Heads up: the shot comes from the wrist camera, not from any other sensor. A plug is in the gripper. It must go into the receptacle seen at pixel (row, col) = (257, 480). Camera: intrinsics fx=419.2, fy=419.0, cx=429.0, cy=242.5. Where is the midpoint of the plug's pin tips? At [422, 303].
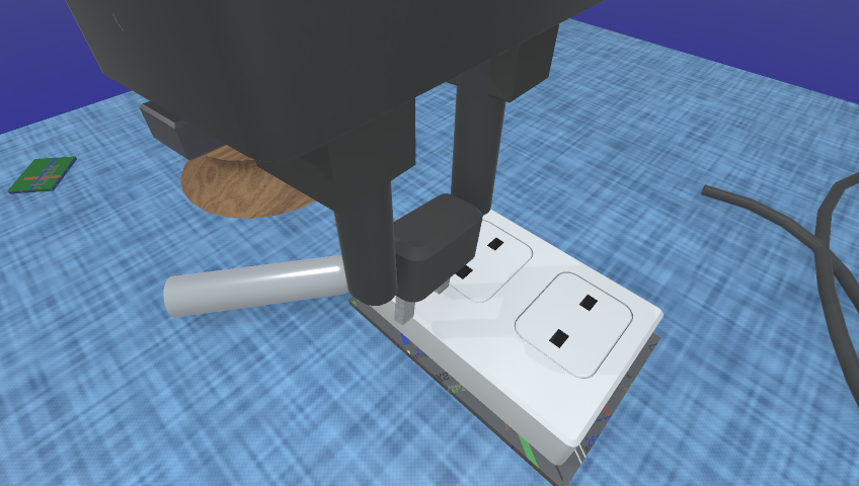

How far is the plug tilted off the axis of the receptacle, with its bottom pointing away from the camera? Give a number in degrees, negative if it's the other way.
-11
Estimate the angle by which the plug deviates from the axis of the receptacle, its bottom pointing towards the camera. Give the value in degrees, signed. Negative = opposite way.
11
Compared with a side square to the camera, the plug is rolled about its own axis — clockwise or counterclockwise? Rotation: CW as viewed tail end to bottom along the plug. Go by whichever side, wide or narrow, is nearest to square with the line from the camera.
clockwise
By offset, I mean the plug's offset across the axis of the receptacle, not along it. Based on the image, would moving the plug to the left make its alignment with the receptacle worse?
Yes
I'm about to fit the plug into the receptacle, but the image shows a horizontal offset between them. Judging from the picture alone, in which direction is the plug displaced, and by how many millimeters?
Left, 21.7 mm.
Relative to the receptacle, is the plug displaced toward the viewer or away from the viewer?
Toward the viewer
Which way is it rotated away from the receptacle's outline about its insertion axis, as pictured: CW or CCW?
CCW
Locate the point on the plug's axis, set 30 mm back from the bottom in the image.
[430, 240]
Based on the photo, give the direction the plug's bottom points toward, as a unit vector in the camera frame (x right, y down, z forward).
[-0.09, 0.80, 0.60]
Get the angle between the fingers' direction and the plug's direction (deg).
8°
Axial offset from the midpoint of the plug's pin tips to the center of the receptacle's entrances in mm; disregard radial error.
4.1 mm
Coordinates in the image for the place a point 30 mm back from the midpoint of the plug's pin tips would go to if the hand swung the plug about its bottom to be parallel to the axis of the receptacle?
[422, 251]
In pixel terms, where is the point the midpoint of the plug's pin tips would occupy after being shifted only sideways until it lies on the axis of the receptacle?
[481, 251]
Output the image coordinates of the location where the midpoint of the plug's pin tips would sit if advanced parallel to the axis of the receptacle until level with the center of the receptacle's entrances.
[422, 309]
